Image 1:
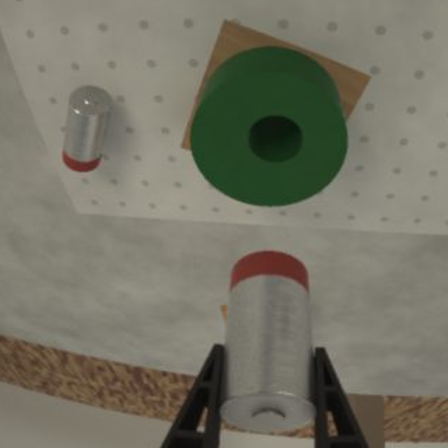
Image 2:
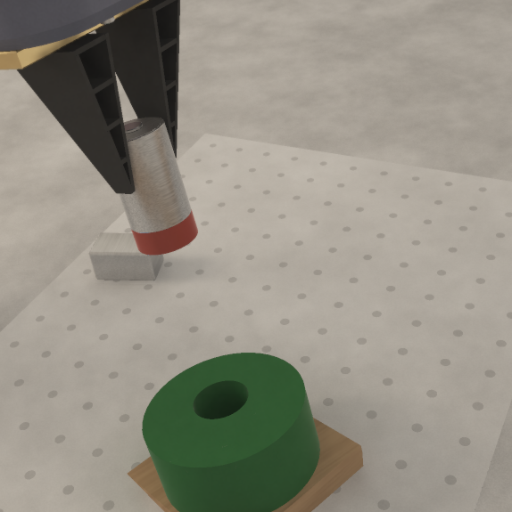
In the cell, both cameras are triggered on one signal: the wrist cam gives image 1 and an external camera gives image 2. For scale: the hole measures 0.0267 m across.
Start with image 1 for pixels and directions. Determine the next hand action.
It's lined up and straight, so slide it straight in.
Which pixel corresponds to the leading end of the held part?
(269, 277)
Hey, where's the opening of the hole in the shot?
(275, 139)
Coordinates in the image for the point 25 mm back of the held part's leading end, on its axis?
(268, 339)
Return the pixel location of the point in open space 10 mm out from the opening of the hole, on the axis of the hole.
(274, 150)
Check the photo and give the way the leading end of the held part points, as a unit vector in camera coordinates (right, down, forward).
[-0.03, -0.63, 0.78]
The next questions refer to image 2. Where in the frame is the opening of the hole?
(220, 399)
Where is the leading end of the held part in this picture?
(168, 239)
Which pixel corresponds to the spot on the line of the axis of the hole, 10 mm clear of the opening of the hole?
(215, 382)
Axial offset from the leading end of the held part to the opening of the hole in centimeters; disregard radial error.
8.74 cm
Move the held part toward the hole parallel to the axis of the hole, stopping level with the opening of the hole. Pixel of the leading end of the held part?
(220, 399)
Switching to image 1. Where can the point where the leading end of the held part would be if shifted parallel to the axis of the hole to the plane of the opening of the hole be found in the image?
(275, 139)
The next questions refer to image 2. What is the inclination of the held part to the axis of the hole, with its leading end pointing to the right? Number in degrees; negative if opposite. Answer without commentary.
0
